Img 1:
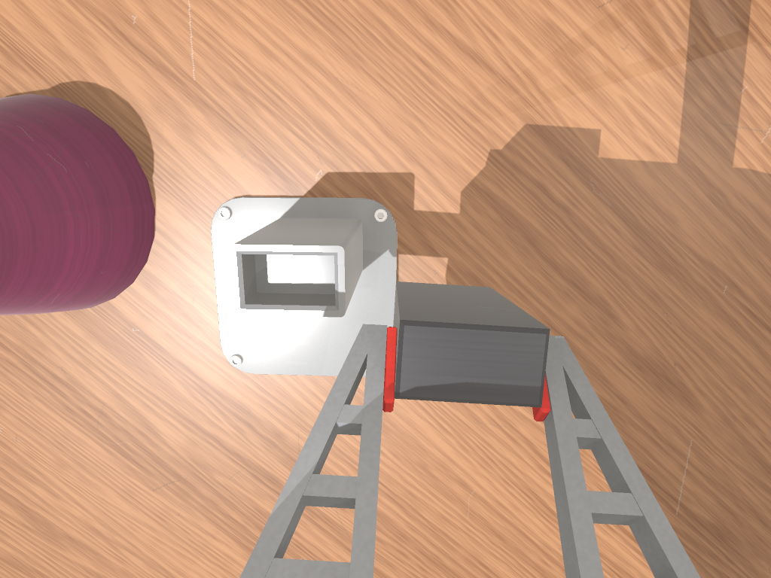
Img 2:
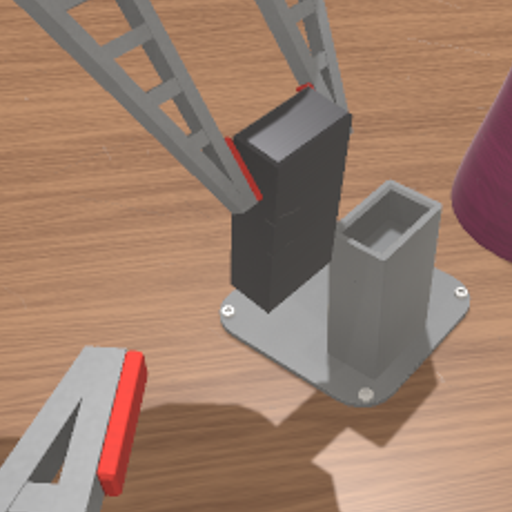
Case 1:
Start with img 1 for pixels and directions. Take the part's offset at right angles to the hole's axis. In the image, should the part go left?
Yes
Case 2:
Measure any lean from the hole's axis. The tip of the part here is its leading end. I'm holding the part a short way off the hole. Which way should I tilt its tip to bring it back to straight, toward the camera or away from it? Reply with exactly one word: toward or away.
toward
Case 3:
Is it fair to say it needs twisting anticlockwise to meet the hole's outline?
Yes
